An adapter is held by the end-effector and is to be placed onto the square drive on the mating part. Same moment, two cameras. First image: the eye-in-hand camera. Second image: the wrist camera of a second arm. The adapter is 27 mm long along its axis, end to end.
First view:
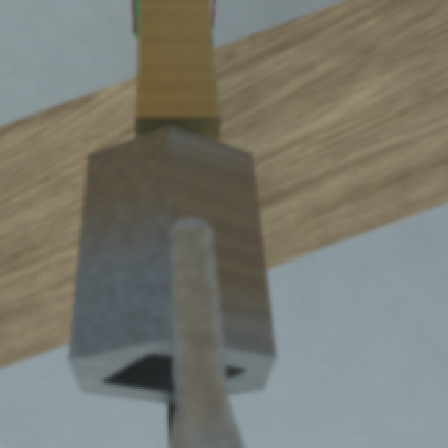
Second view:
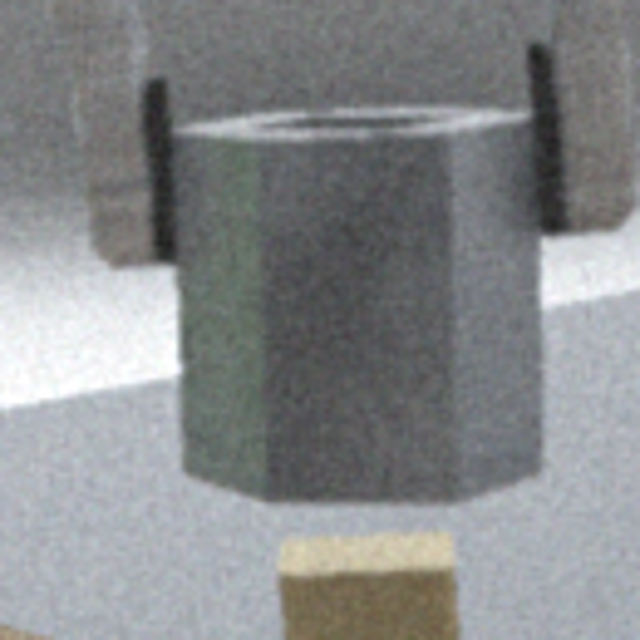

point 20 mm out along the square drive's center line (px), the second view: (344, 296)
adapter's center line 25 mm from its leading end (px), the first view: (172, 357)
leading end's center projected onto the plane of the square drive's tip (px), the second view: (367, 556)
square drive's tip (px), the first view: (177, 142)
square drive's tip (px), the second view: (365, 552)
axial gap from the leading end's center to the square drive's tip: 0.006 m
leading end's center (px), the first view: (170, 177)
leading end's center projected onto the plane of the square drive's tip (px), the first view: (169, 143)
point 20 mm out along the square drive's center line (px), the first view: (180, 263)
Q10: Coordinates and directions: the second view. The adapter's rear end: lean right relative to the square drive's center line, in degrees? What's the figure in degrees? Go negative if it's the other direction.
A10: 3
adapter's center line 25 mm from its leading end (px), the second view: (351, 150)
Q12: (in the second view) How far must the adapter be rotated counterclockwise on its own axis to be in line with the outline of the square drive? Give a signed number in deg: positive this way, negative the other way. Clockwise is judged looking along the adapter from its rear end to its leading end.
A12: 29
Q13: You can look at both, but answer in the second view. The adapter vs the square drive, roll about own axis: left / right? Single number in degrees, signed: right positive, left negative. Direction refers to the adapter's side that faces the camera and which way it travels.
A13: -29
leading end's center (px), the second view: (360, 475)
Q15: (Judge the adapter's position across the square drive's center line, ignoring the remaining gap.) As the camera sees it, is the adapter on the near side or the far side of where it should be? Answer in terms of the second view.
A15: the near side
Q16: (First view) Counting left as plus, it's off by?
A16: 1 mm
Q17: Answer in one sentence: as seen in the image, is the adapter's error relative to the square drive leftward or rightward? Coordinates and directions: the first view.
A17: Its error is leftward.
